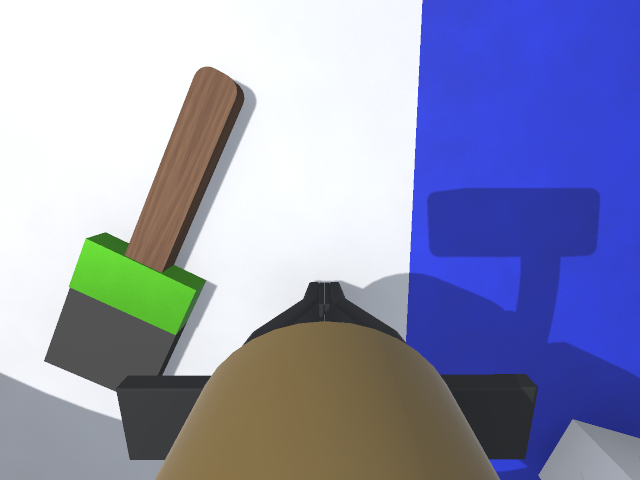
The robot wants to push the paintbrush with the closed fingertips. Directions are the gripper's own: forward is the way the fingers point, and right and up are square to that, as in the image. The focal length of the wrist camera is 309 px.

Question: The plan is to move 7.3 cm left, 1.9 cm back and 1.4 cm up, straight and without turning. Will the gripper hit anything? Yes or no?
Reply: No
